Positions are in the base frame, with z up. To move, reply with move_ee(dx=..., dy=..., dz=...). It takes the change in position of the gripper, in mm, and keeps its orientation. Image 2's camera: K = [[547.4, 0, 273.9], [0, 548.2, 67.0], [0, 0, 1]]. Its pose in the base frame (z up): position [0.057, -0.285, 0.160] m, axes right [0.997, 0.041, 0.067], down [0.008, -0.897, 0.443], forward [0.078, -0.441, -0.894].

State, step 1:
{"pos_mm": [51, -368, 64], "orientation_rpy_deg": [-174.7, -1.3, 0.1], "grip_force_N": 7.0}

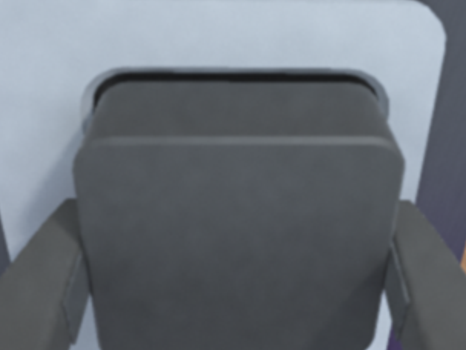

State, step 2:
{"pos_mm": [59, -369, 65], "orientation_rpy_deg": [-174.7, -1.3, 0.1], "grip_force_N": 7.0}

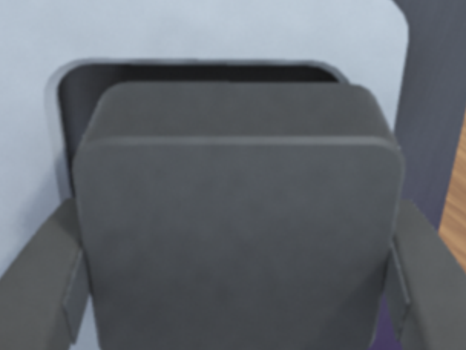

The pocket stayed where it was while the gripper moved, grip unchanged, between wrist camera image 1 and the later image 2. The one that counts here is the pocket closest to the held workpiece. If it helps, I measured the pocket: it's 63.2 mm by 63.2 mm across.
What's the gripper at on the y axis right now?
-369
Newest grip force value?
7.0 N
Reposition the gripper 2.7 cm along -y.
move_ee(dx=0, dy=-27, dz=0)
